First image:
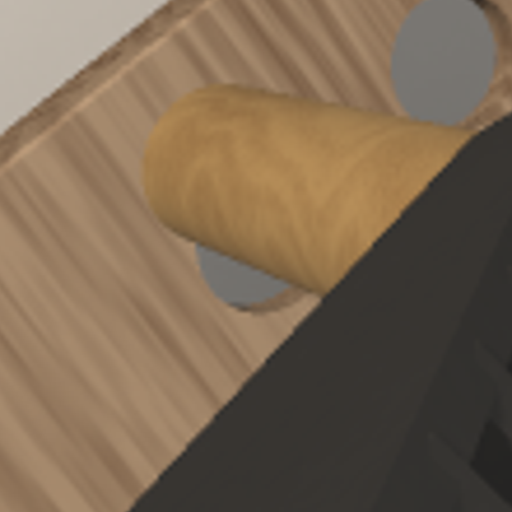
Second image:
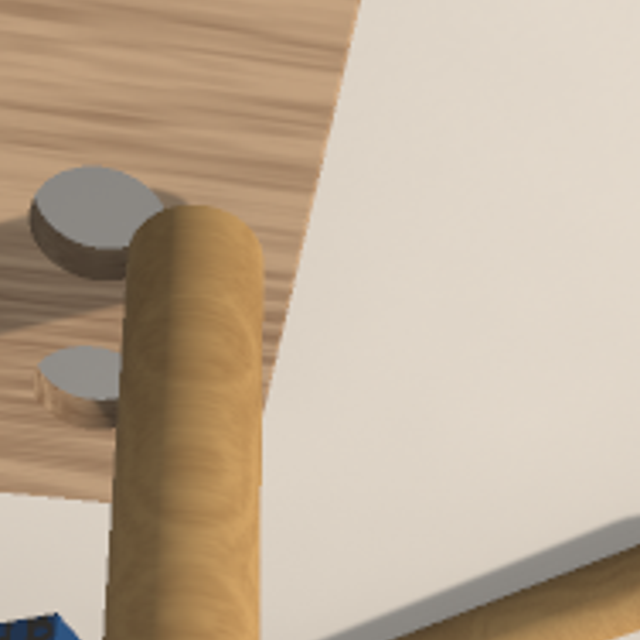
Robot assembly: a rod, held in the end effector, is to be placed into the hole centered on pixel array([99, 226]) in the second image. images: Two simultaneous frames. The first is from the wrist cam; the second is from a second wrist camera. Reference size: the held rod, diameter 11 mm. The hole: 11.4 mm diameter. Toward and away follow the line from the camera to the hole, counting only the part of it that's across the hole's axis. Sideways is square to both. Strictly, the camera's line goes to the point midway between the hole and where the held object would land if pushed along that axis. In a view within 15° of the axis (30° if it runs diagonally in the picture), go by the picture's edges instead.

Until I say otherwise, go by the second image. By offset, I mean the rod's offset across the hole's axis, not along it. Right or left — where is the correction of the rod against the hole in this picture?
Left
